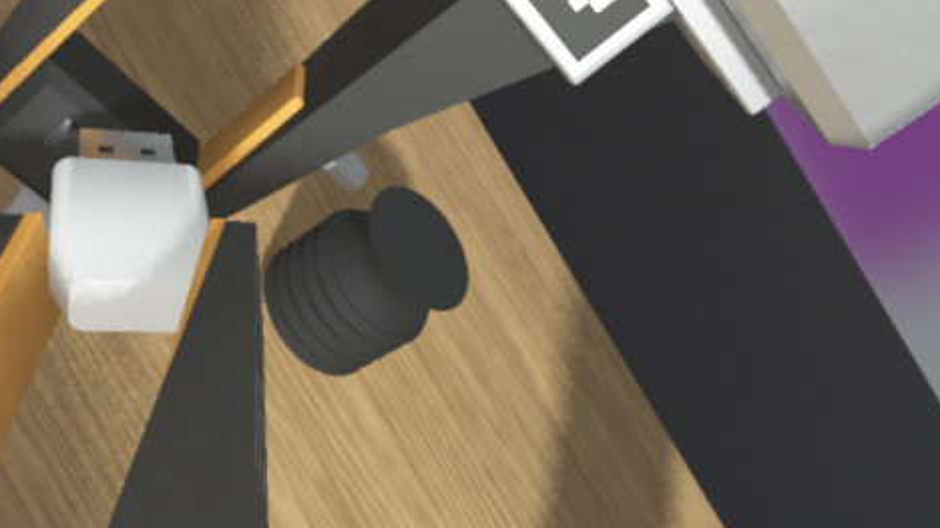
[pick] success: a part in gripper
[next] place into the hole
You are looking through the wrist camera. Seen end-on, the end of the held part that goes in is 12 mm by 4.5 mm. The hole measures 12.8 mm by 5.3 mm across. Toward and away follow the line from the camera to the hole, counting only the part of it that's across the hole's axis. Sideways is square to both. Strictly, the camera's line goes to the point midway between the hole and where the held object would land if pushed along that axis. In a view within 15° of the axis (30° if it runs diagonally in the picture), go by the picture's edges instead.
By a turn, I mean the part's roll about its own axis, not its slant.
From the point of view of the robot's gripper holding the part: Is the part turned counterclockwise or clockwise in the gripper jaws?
clockwise
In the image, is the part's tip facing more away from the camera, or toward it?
away
